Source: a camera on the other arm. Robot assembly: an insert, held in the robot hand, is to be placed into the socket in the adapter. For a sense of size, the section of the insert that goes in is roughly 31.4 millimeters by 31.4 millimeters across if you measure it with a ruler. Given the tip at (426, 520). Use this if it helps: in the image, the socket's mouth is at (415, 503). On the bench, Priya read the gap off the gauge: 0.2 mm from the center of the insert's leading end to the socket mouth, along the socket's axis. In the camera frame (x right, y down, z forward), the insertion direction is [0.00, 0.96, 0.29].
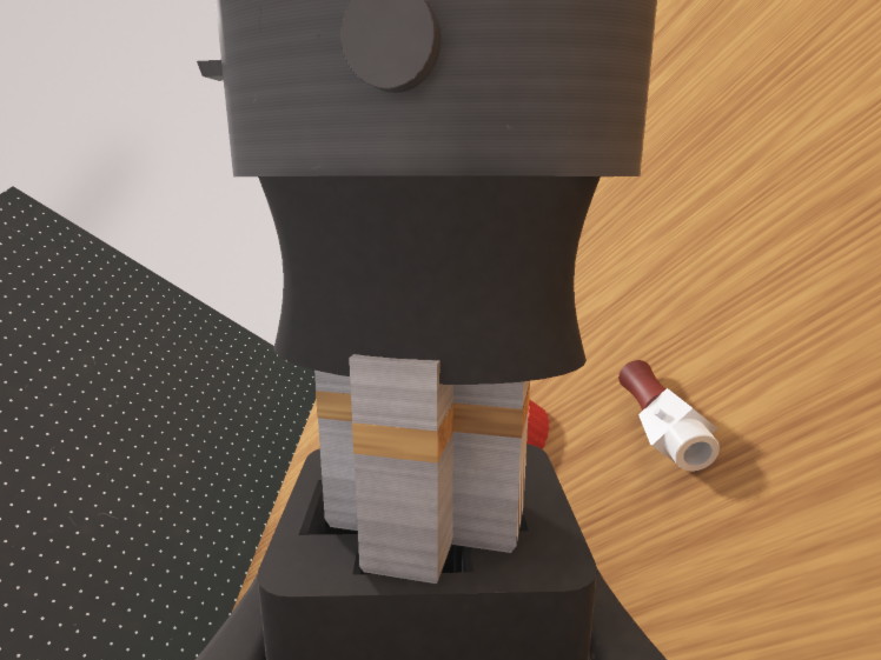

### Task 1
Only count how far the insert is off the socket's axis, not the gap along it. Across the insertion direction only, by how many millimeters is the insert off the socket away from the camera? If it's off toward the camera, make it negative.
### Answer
-5 mm

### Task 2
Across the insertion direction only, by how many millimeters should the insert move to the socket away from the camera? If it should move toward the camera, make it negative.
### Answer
+5 mm

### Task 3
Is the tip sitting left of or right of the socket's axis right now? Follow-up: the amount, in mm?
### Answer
Right, 2 mm
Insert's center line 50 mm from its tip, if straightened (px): (423, 216)

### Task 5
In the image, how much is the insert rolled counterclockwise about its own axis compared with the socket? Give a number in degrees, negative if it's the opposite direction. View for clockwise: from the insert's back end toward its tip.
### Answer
-15

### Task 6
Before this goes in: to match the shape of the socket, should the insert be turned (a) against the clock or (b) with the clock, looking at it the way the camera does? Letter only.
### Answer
a
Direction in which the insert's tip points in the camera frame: [0.00, 0.96, 0.29]
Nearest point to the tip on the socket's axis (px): (415, 502)
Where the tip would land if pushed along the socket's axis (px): (426, 520)
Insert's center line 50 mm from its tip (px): (423, 216)

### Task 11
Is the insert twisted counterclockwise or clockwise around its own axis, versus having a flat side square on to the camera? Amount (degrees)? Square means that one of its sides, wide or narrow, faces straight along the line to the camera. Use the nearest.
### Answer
Clockwise, 15°
